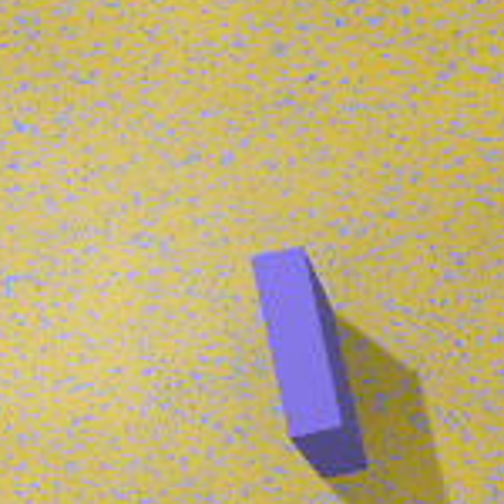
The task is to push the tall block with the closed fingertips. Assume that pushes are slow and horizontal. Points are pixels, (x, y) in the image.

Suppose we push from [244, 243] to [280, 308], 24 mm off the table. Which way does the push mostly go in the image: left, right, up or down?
down

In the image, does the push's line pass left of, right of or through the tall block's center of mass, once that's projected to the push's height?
Through it

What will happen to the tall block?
It slides along with almost no turn.
